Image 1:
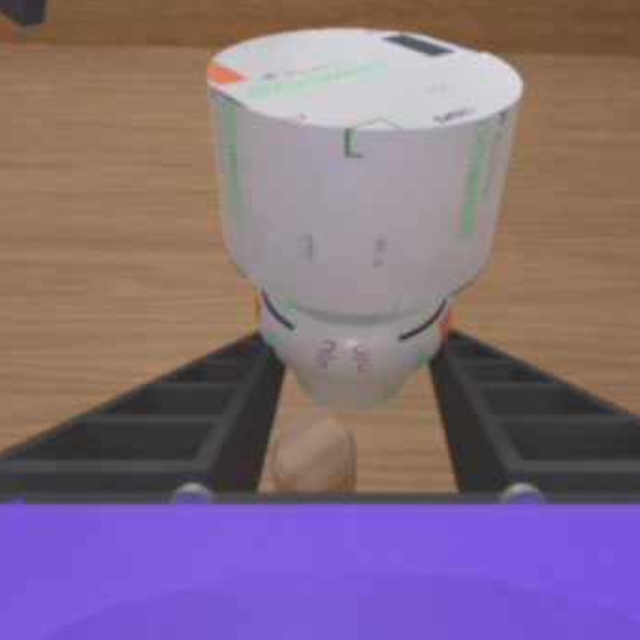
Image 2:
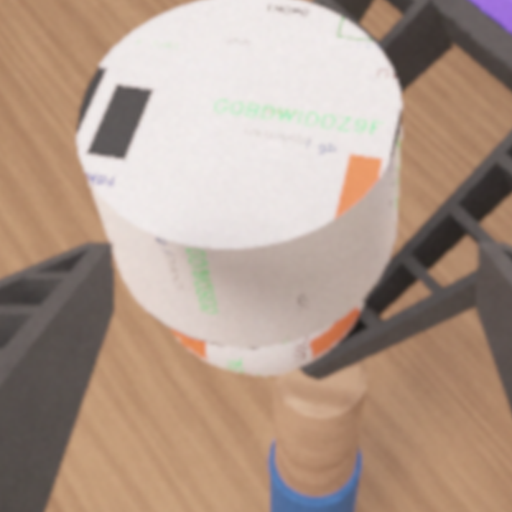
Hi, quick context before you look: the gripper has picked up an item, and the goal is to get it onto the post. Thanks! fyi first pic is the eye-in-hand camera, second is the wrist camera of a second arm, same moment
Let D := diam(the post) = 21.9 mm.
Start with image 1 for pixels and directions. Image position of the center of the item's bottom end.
[350, 366]
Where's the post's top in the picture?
[313, 445]
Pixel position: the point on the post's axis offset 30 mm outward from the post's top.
[309, 365]
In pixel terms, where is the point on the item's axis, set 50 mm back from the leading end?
[359, 184]
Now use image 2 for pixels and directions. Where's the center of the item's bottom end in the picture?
[269, 317]
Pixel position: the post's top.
[321, 368]
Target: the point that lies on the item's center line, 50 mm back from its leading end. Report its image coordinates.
[250, 187]
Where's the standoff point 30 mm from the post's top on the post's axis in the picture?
[325, 304]
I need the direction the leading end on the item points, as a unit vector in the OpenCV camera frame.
[0.05, 0.66, 0.75]
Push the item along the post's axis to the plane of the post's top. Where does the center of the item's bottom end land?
[269, 359]
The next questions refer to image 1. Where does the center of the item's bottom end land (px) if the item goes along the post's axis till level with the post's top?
[350, 418]
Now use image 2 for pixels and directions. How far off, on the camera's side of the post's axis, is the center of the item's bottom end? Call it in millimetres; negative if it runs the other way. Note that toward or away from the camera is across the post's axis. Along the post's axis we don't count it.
-2.0
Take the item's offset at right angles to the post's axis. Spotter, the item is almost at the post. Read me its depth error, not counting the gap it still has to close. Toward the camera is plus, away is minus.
-2.0 mm
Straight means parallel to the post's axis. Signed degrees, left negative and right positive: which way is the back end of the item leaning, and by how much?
-3°
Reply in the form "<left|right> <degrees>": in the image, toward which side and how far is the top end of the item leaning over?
left 3
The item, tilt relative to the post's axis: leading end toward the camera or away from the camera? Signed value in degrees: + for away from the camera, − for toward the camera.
1
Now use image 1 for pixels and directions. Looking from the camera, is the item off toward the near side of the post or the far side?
Far side
